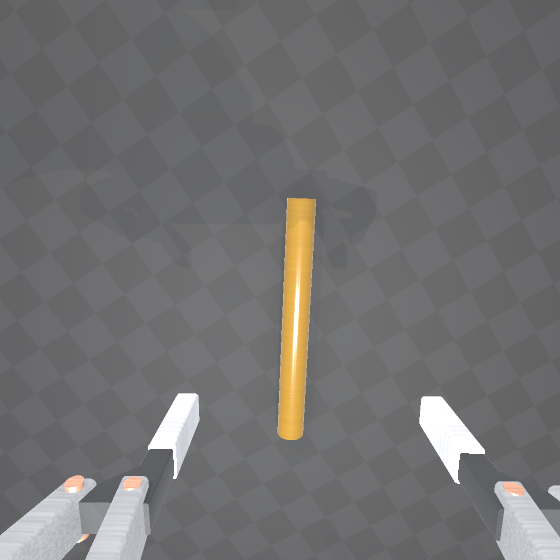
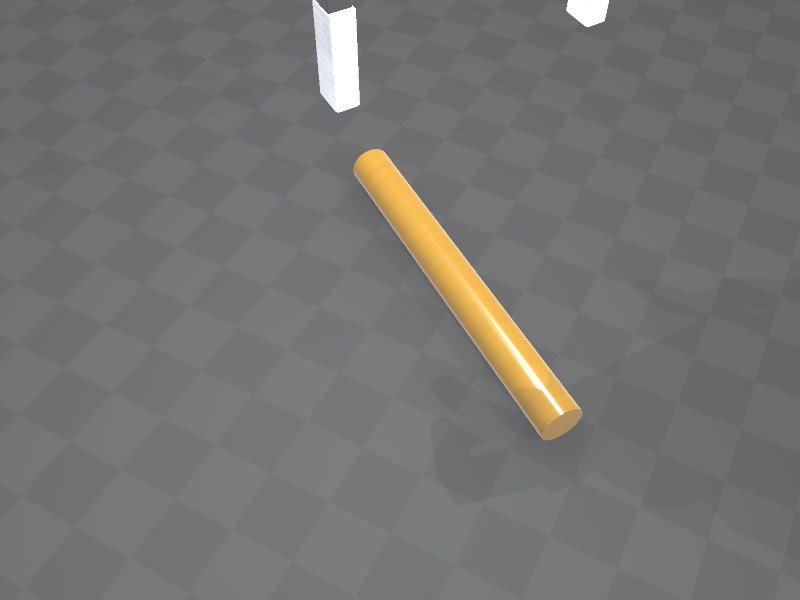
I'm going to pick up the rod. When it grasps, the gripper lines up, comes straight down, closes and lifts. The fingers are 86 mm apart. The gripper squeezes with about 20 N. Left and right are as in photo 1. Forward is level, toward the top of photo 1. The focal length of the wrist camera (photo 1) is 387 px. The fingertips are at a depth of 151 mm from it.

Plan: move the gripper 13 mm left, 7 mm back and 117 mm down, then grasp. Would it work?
Yes

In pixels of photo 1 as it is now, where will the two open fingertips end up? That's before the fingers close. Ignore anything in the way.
[218, 328] and [342, 329]

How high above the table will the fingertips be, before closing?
7 mm
